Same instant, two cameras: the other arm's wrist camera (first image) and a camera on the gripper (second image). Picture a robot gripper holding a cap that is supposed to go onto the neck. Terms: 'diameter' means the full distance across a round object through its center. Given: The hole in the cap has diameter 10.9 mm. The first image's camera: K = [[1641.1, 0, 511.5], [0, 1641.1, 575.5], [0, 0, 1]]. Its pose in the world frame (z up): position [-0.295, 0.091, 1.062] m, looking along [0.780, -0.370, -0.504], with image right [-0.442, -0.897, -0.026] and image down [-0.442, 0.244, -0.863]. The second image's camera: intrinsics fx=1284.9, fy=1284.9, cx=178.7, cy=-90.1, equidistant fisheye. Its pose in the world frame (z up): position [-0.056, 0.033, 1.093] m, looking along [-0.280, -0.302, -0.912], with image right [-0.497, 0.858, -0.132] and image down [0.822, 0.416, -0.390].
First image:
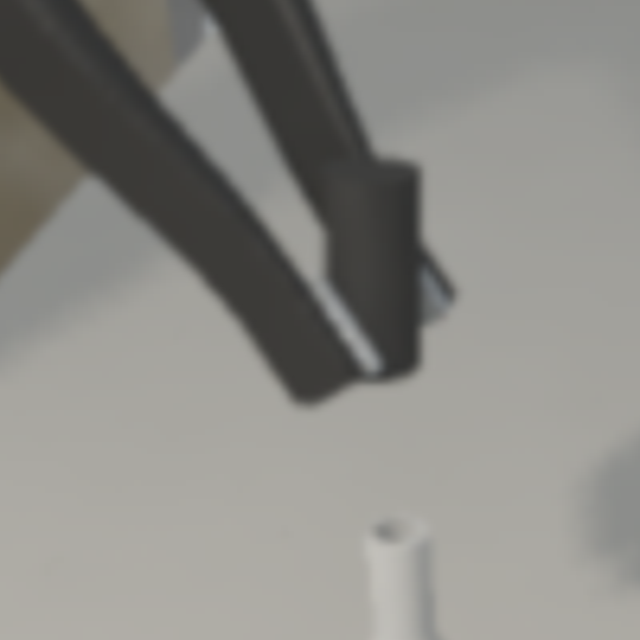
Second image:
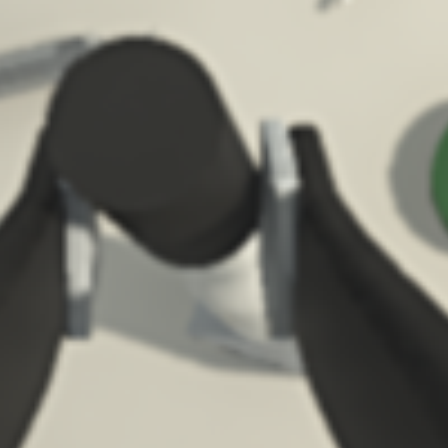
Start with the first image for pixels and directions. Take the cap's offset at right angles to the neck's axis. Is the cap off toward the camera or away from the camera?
away from the camera

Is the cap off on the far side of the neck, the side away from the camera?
Yes

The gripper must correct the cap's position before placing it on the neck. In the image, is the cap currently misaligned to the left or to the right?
To the left

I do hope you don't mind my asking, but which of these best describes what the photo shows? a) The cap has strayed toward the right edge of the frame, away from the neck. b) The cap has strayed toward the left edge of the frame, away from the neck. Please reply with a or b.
b

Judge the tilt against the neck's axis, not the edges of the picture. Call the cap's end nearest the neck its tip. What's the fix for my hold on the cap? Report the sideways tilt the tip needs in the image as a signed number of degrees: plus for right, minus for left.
3°

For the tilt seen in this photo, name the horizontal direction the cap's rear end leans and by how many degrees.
Right, 3°

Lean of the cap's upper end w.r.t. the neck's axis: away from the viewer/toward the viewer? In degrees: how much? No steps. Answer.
1 degree away
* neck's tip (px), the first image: x=398, y=530
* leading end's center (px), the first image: x=374, y=366
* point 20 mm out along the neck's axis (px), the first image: x=390, y=420
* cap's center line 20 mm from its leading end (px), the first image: x=372, y=243
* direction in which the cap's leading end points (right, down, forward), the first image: [-0.02, 0.87, 0.49]
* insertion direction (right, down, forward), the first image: [0.03, 0.86, 0.50]
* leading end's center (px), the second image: x=194, y=199
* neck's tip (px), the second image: x=222, y=219
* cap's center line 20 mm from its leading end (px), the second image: x=158, y=154
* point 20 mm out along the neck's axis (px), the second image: x=204, y=191
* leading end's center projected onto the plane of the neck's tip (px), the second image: x=222, y=239
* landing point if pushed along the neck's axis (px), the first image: x=386, y=526
